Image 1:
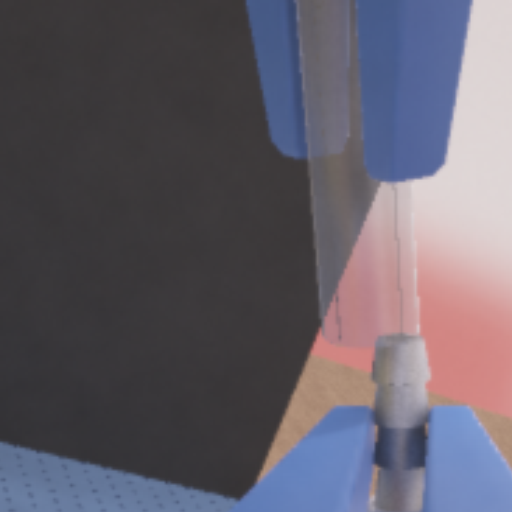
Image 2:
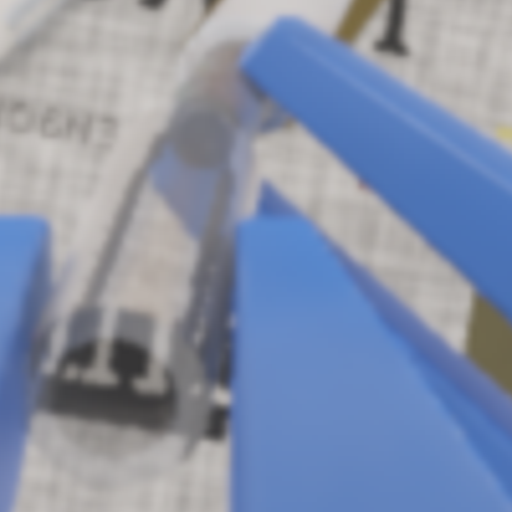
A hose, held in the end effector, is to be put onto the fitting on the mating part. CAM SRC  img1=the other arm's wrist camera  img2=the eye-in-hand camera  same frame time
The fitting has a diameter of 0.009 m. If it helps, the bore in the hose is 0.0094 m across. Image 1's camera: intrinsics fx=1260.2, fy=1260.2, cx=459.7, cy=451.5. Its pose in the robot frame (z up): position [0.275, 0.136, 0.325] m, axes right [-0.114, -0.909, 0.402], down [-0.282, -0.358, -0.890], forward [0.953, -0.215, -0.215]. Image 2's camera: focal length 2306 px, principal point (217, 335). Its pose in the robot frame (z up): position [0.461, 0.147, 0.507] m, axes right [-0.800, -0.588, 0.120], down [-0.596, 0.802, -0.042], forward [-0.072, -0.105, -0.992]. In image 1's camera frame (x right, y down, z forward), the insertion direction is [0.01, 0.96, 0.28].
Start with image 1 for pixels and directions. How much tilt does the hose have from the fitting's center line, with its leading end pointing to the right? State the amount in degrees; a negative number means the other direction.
2

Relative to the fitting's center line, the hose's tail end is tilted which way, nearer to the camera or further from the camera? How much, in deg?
Nearer, 5°

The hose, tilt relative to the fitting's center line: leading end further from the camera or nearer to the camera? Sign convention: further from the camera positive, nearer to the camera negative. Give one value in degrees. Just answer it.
5

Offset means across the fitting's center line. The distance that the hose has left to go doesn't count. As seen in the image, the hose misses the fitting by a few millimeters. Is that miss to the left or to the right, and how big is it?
To the left, 4.2 mm

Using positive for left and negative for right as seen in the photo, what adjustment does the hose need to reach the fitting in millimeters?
-4.2 mm
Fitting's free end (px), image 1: (399, 337)
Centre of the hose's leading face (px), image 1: (371, 335)
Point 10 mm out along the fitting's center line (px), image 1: (398, 270)
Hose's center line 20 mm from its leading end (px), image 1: (362, 197)
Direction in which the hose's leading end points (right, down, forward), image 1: [0.04, 0.93, 0.37]
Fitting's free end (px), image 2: (204, 132)
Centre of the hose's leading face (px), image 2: (184, 175)
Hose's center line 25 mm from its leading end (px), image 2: (154, 268)
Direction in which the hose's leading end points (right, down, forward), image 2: [0.09, -0.37, 0.92]
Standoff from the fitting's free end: 0.7 mm
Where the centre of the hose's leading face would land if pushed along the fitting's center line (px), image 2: (185, 173)
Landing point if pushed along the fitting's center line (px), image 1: (371, 340)
